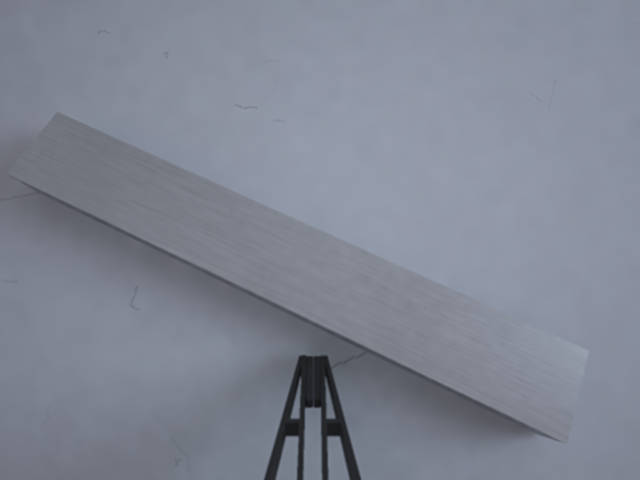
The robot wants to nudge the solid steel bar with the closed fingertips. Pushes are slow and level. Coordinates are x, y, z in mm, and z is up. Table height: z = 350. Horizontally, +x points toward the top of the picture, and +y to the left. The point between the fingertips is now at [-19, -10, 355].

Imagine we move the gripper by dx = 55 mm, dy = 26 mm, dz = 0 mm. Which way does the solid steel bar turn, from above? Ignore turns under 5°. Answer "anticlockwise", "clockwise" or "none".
none

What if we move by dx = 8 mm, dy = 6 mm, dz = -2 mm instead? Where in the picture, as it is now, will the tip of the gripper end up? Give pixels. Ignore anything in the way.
[297, 337]

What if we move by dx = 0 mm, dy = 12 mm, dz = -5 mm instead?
[280, 359]

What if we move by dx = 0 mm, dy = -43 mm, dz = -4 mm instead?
[430, 359]
